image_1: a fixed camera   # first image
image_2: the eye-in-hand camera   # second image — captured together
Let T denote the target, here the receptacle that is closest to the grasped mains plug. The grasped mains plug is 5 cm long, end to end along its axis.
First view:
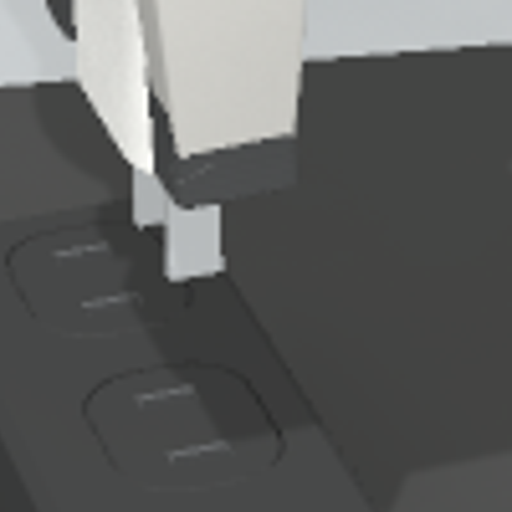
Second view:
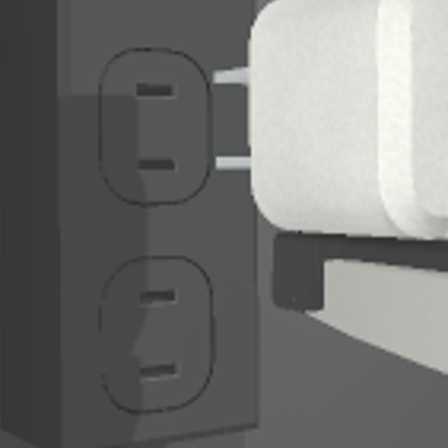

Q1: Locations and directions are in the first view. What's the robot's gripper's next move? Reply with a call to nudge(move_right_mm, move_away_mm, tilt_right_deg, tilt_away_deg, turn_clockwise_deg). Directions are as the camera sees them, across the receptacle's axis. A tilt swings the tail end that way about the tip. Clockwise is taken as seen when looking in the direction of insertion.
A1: nudge(0.0, 0.0, 0, 0, 0)
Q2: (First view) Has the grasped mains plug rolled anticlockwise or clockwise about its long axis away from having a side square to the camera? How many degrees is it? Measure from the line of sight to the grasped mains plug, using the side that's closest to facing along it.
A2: 17° anticlockwise
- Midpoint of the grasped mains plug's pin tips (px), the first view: [177, 247]
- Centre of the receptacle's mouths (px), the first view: [183, 425]
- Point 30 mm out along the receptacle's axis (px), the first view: [176, 214]
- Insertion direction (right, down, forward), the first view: [0.06, 0.89, 0.44]
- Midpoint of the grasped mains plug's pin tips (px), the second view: [232, 120]
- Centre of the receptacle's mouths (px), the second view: [156, 127]
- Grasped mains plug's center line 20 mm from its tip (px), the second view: [305, 114]
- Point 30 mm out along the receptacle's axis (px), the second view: [248, 119]
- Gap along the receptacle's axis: 25 mm
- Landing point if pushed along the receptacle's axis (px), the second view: [156, 127]
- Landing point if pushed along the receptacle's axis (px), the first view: [183, 425]
